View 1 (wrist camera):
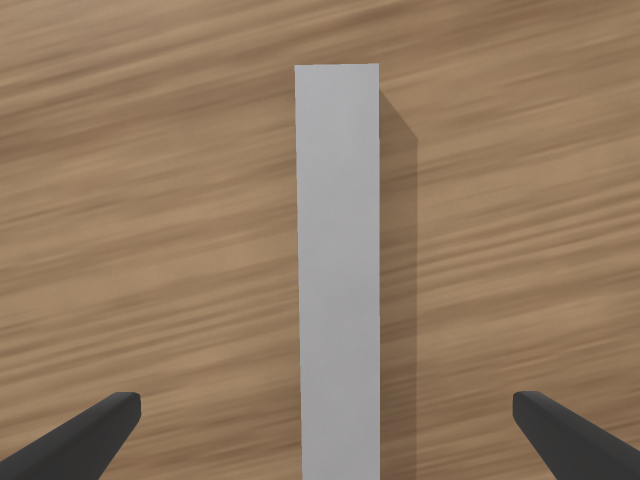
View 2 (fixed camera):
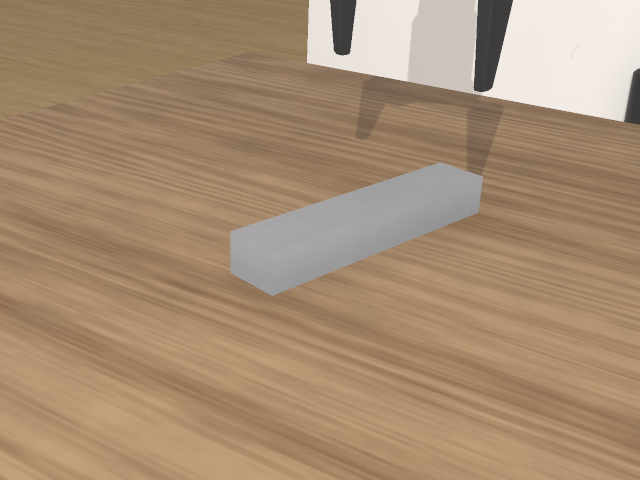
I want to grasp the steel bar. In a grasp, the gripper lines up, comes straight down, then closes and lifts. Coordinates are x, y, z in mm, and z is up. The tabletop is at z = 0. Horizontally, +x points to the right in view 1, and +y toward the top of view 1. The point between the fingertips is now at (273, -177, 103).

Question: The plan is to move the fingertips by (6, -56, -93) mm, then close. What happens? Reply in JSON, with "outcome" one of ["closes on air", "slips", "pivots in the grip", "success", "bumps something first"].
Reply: {"outcome": "pivots in the grip"}

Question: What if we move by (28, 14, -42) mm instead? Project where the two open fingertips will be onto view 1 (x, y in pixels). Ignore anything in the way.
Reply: (264, 315) and (542, 314)
